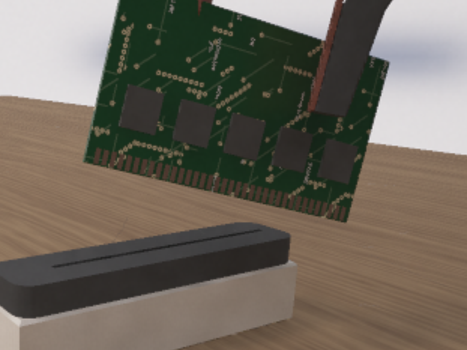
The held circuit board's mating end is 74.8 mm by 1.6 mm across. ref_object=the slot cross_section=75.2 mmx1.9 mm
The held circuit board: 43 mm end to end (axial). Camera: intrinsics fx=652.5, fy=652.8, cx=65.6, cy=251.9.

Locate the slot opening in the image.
(166, 246)

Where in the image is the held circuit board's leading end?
(222, 194)

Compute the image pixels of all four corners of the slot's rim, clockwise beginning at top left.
(55, 265), (256, 229), (260, 231), (58, 267)

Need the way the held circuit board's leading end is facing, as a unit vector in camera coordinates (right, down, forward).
[-0.22, 0.97, 0.11]

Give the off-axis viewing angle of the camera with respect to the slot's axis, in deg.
73°

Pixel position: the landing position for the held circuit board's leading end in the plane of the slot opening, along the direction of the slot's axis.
(216, 268)

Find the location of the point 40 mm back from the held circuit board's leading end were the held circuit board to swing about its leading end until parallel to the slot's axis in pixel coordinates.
(234, 26)

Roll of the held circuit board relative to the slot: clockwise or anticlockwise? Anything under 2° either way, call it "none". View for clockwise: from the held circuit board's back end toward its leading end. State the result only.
Clockwise

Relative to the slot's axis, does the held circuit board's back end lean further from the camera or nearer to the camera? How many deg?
Further, 13°

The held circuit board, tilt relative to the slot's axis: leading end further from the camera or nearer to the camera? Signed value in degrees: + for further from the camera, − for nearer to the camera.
-13

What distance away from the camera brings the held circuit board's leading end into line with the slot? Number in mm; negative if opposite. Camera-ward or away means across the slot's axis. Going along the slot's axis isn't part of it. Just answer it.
17

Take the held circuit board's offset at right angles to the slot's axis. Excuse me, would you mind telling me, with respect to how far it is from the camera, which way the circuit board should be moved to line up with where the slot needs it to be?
Farther from the camera

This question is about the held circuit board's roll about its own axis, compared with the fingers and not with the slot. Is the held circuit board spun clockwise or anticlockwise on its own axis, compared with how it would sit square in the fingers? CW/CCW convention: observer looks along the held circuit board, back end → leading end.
Anticlockwise

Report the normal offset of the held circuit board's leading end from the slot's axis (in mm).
22 mm

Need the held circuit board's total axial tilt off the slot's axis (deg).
16°
